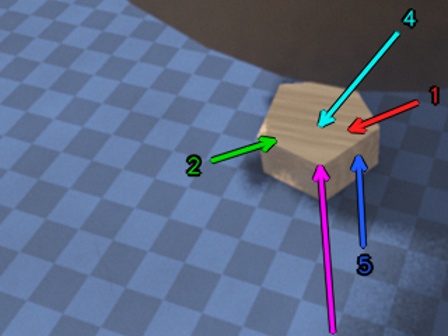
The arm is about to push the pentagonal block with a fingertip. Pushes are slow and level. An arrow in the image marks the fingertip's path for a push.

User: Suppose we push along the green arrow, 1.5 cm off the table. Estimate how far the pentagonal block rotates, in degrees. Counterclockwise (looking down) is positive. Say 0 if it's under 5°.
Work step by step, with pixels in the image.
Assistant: The push goes from (212, 160) to (273, 141).
In the image, it goes mostly right.
The center of mass is at (318, 135). Projected to the push's height, it's at (318, 125).
The push's line passes through the center of mass.
Pushing right, through the center of mass, slides it with almost no turn.
Answer: 0
